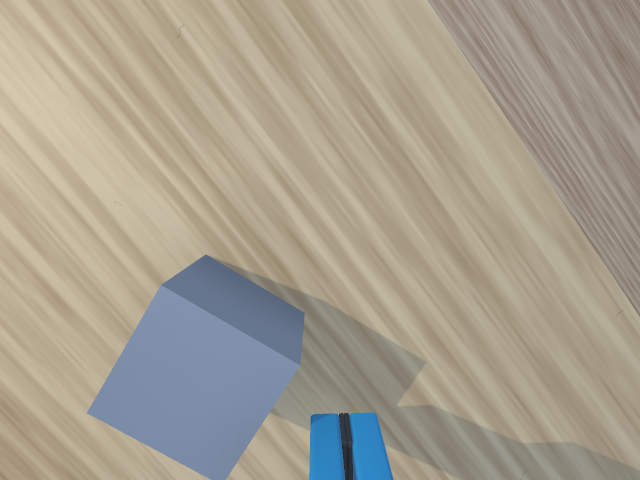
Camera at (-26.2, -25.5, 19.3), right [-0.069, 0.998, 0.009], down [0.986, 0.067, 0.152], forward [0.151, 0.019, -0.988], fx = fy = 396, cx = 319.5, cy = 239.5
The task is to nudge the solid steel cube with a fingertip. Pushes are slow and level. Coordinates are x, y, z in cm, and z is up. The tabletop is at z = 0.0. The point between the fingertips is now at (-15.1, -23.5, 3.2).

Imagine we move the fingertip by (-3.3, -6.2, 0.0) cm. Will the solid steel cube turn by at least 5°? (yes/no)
no

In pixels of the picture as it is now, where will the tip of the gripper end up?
(206, 354)

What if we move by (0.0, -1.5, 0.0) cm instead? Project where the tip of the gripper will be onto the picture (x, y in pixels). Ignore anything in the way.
(309, 431)
